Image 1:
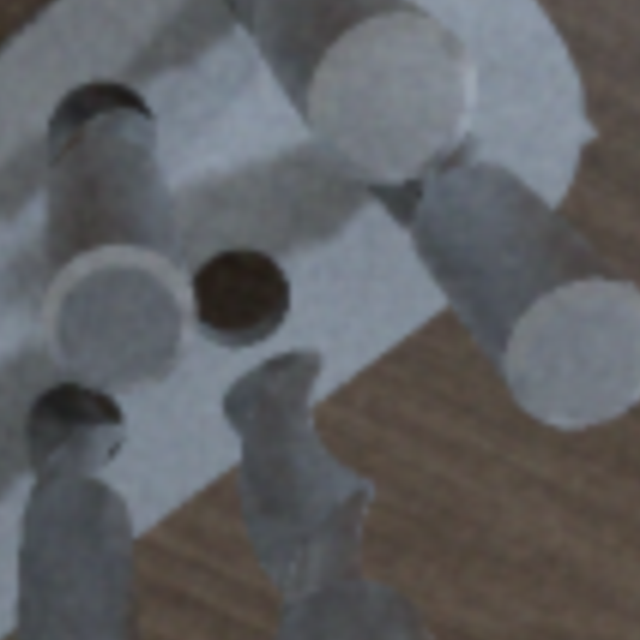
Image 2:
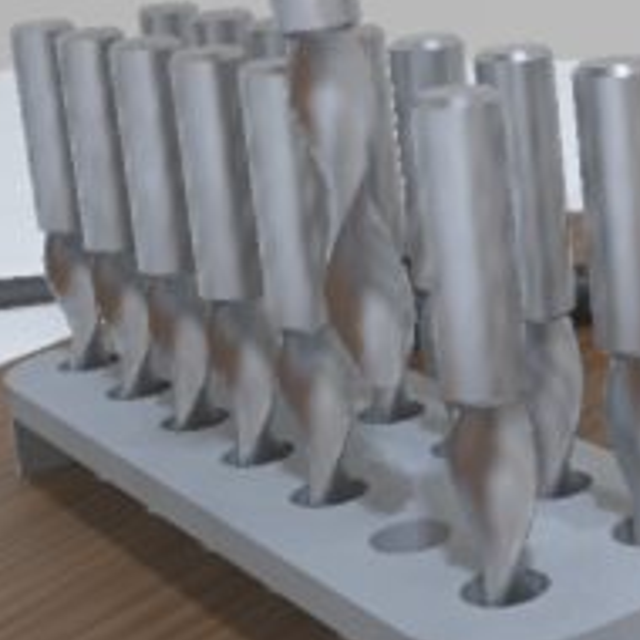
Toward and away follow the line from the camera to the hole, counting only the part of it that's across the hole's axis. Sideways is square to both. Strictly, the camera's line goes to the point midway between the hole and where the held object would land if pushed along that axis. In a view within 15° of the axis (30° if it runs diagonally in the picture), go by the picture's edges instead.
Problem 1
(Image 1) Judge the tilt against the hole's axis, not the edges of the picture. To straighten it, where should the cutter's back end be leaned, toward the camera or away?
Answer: It should be leaned toward the camera.
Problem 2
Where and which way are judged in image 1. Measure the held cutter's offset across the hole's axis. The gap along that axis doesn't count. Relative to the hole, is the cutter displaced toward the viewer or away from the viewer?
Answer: Away from the viewer
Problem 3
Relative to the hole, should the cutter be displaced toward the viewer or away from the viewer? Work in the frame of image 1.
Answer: Toward the viewer
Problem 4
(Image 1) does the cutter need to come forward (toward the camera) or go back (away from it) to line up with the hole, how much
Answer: forward, 1.7 mm
